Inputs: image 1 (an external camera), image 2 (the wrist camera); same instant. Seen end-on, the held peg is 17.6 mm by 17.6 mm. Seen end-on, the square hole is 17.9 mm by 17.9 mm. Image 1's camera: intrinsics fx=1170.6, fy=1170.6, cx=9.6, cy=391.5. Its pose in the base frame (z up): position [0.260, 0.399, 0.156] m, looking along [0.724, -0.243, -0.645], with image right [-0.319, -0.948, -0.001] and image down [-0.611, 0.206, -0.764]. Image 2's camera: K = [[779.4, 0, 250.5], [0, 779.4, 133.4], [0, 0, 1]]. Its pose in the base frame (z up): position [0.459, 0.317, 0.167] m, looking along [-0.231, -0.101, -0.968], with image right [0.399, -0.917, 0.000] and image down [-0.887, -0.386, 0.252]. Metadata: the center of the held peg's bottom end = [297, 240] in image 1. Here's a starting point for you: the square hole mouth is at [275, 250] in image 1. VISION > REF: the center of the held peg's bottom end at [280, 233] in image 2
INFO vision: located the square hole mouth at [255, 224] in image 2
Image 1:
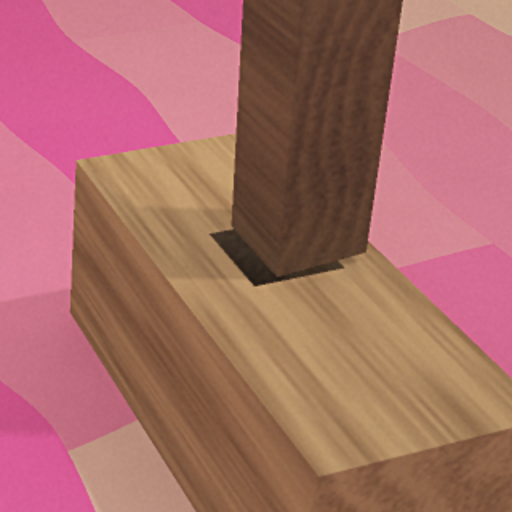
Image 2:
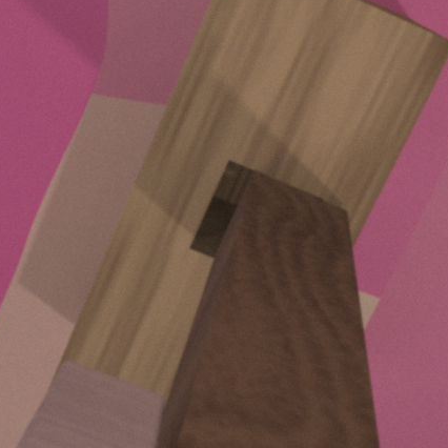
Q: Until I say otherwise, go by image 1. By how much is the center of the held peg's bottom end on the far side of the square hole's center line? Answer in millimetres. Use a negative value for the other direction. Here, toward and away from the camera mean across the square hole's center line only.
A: 3
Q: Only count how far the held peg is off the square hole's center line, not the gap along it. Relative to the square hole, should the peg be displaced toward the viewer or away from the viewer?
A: Toward the viewer
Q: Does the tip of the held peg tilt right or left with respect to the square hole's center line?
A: Right
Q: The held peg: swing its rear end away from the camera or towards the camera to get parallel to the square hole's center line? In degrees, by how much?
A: 3 deg away
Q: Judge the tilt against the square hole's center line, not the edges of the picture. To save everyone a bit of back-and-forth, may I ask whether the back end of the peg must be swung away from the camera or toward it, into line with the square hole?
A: Away
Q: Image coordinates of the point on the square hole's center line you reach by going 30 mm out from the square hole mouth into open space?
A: [302, 97]
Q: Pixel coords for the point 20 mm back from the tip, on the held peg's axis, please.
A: [306, 143]
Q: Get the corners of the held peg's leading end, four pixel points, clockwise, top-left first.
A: [234, 228], [315, 207], [362, 253], [277, 277]
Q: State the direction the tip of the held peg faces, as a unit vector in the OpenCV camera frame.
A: [0.08, 0.74, 0.66]
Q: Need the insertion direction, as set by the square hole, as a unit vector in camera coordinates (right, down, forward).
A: [0.00, 0.76, 0.65]
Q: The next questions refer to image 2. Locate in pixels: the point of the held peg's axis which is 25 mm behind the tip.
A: [273, 292]
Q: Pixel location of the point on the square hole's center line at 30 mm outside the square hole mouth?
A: [257, 302]
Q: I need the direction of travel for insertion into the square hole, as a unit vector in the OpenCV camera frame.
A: [0.00, -0.25, 0.97]
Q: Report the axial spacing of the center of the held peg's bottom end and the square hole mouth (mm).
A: 1
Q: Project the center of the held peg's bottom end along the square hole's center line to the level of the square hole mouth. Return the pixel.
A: [280, 231]
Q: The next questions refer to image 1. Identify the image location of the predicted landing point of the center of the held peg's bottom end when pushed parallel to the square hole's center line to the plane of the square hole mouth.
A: [296, 244]
